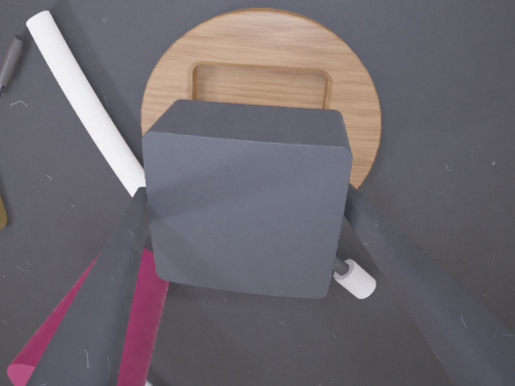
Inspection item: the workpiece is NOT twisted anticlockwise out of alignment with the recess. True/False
False
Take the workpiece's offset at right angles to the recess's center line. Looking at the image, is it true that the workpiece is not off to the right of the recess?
No
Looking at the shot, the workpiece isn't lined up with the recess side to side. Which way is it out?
Right
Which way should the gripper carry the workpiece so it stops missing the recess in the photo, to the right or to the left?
It should carry it to the left.
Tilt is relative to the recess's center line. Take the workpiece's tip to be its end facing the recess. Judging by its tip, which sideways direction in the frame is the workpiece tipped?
Right
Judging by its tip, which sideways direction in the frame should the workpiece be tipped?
Left
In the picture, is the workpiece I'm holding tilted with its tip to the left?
No
